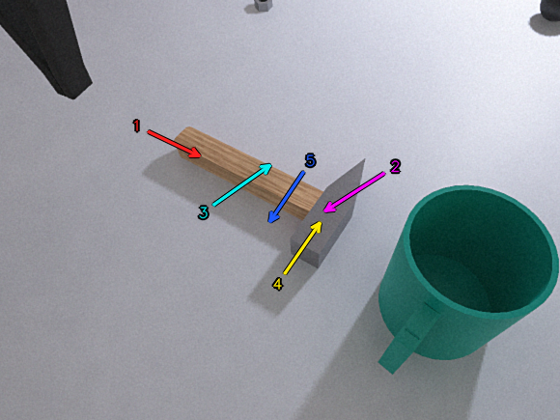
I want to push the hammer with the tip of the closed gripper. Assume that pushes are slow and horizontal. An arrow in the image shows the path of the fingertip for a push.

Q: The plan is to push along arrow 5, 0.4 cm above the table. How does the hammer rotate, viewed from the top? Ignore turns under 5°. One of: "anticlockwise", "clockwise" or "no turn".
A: anticlockwise
